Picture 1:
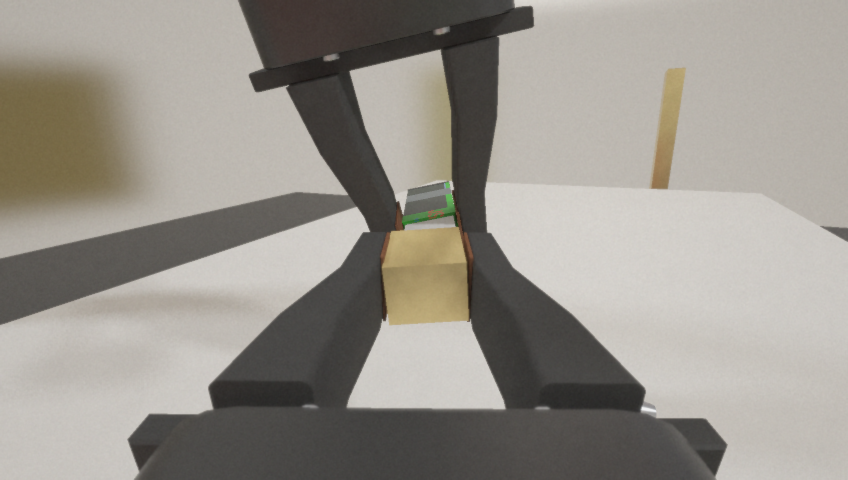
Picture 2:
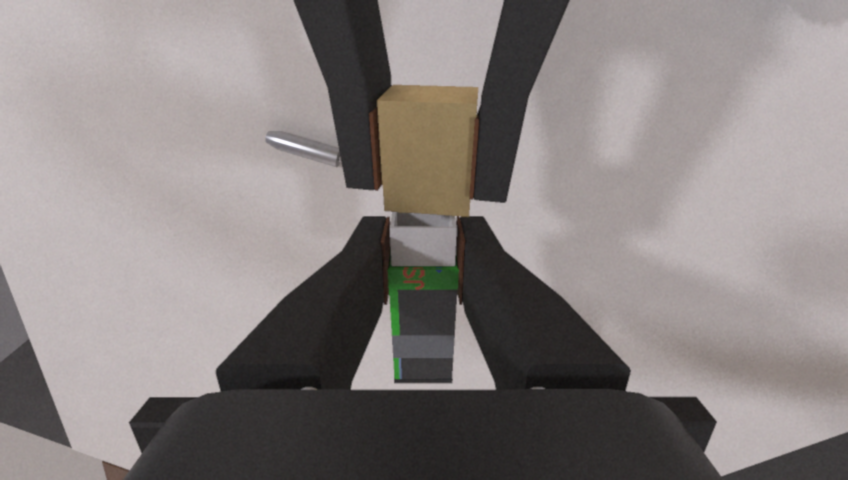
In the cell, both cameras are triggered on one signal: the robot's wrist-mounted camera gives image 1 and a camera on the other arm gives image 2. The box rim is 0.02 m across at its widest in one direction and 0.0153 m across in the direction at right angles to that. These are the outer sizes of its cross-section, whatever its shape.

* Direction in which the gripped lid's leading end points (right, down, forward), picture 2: [0.00, 0.84, 0.54]
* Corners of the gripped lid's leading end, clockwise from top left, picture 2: (397, 183), (471, 187), (469, 217), (384, 211)
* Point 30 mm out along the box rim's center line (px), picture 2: (423, 119)
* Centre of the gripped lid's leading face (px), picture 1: (426, 253)
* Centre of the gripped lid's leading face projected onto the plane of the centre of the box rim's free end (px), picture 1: (426, 246)

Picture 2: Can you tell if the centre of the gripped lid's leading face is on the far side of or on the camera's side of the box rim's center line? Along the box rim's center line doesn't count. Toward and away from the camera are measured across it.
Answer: Camera's side

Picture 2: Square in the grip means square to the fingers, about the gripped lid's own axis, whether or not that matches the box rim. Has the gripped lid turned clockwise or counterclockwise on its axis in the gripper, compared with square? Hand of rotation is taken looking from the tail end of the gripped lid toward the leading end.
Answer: Counterclockwise
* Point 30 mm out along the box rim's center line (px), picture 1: (434, 287)
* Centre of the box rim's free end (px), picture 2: (423, 215)
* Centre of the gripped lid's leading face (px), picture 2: (430, 199)
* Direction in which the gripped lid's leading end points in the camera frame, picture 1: [0.01, -0.36, 0.93]
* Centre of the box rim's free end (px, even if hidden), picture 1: (433, 250)

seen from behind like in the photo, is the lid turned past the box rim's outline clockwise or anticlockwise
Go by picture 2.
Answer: clockwise

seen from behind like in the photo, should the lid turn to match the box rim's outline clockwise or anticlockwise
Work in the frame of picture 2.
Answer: anticlockwise
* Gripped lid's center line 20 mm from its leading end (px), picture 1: (426, 278)
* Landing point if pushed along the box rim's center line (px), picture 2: (430, 219)

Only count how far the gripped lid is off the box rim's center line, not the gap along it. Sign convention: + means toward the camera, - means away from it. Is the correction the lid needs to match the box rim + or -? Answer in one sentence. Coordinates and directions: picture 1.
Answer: The correction is -.

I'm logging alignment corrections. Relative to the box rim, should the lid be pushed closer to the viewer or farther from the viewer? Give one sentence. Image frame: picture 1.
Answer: It should be pushed farther from the viewer.
